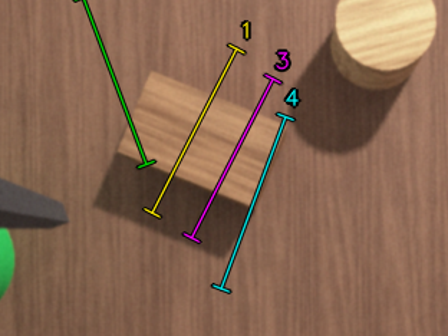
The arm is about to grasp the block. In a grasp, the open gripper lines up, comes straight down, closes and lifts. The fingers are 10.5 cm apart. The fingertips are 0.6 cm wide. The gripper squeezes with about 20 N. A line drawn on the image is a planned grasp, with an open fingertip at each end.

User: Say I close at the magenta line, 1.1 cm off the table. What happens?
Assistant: It's held firmly, and lifts cleanly.
